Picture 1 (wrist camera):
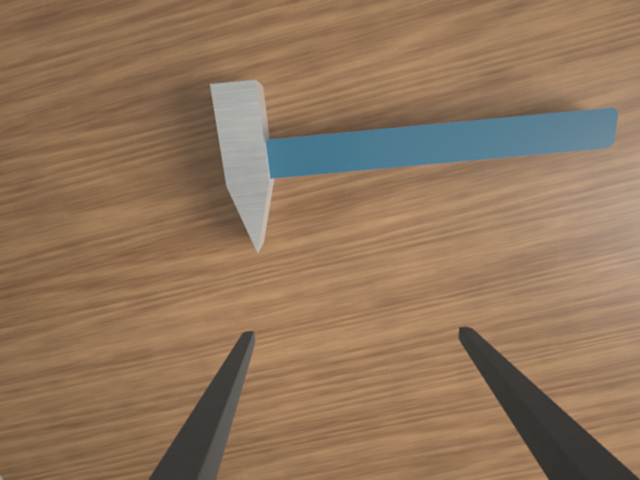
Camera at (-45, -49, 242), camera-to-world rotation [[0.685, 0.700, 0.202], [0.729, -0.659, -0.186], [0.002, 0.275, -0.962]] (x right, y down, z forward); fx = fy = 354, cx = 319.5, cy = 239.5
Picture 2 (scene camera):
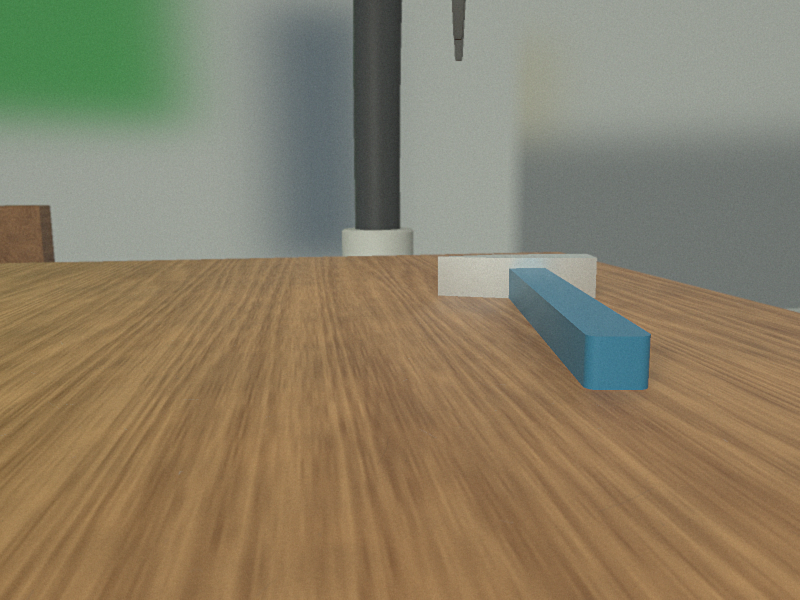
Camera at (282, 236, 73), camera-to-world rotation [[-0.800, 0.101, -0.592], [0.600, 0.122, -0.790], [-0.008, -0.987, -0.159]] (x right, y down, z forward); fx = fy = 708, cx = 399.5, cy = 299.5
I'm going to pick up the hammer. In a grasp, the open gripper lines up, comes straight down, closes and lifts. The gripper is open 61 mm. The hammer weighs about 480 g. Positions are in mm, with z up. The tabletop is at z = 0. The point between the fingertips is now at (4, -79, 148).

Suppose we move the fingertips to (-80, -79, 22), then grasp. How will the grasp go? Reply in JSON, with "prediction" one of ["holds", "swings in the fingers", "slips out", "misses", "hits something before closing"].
{"prediction": "holds"}
